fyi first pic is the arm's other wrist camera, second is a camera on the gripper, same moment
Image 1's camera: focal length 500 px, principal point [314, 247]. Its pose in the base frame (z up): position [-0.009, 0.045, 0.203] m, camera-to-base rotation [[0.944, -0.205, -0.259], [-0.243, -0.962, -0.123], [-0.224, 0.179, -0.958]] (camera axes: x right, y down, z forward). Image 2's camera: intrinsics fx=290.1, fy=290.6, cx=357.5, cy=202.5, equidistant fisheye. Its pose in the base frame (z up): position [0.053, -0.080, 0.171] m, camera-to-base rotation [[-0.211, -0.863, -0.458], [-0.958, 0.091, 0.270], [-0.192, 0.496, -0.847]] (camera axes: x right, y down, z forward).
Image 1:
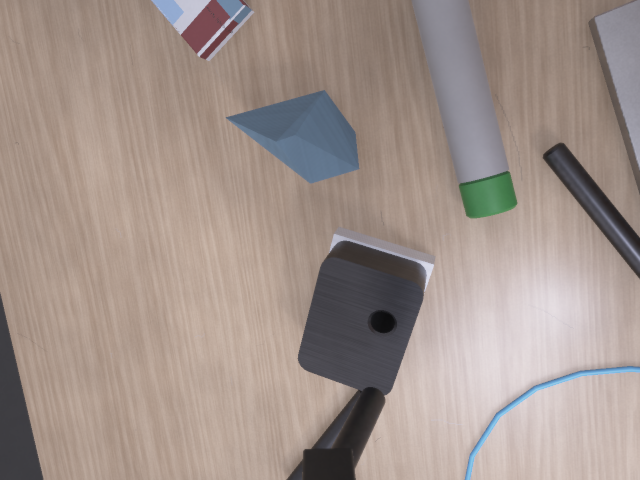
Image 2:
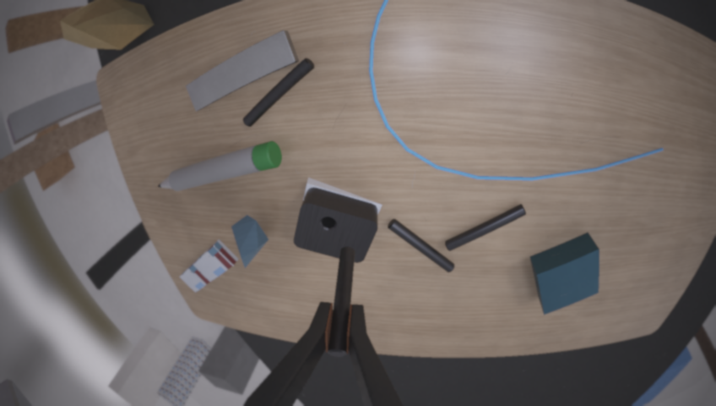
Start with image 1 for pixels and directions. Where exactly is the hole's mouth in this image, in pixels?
[382, 323]
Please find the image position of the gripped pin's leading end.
[373, 396]
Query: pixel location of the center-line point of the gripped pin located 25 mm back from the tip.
[349, 445]
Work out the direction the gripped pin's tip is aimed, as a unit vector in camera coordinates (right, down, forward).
[0.39, -0.31, 0.87]
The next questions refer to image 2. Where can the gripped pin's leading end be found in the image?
[347, 250]
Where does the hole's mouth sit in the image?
[328, 223]
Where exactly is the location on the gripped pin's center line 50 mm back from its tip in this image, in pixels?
[339, 331]
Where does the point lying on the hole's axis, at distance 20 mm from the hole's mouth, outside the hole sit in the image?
[323, 244]
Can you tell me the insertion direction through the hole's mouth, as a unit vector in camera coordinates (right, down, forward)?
[0.05, -0.54, 0.84]
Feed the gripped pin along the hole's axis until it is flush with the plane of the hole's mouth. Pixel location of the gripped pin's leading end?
[350, 224]
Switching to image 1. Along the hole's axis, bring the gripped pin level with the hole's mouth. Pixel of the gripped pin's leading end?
[383, 357]
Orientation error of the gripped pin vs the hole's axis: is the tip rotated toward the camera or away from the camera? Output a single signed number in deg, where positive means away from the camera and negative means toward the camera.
-2
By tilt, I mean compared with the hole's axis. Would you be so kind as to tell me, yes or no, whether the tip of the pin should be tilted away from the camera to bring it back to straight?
Yes
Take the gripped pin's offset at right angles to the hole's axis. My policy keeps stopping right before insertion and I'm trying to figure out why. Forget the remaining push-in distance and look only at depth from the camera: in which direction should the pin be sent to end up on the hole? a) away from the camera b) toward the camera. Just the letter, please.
b
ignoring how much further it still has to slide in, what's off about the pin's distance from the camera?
it's too far
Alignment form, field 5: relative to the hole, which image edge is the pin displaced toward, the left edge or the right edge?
Right edge
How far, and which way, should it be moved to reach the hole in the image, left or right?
4 mm left
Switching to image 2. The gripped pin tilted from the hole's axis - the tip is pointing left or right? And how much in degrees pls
Left, 1°
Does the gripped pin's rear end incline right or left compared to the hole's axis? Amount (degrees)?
Right, 1°
